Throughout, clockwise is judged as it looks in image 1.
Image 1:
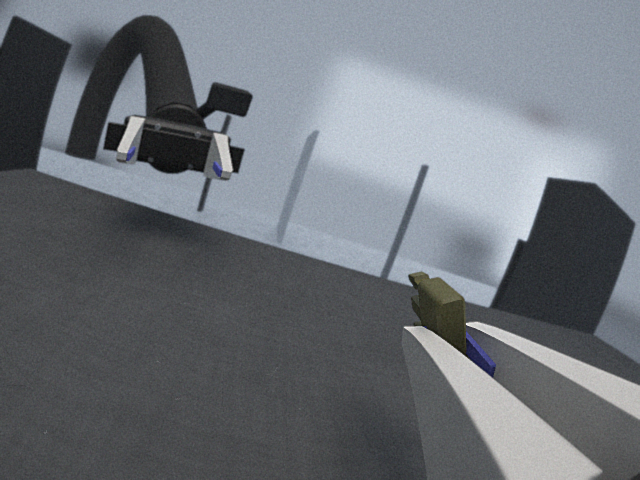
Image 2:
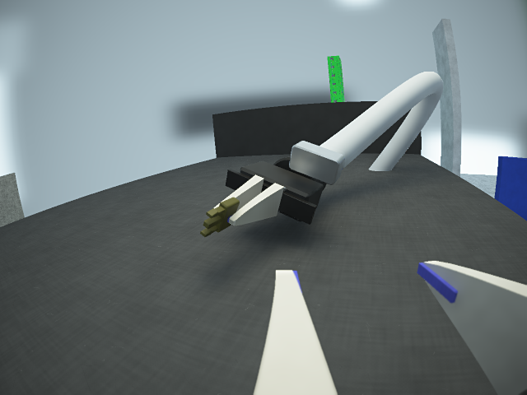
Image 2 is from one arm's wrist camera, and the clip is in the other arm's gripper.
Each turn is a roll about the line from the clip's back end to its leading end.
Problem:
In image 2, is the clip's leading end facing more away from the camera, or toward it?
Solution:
Toward
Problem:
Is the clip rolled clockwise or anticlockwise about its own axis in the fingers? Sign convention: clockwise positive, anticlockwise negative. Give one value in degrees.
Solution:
-11
